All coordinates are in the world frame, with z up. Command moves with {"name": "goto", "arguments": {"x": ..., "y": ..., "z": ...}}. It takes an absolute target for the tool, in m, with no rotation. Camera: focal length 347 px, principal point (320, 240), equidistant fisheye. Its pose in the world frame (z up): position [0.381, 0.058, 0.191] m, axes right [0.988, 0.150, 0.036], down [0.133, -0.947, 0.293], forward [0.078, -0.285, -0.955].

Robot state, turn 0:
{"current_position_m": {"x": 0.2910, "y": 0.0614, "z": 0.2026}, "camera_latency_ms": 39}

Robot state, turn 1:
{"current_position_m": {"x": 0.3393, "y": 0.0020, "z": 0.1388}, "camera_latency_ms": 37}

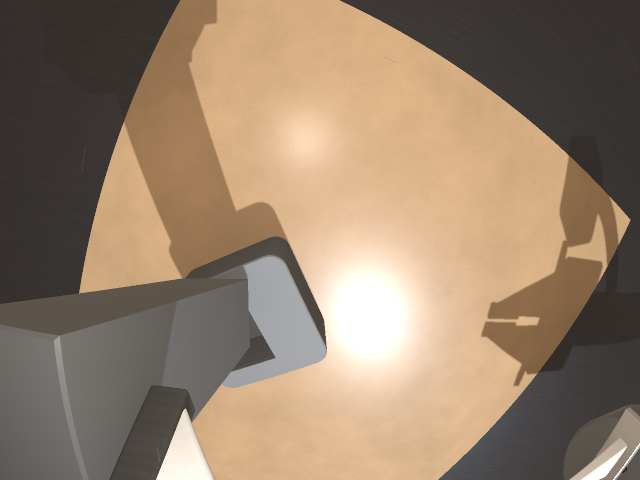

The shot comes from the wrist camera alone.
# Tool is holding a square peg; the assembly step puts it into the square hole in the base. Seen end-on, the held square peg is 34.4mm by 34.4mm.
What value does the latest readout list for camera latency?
37 ms
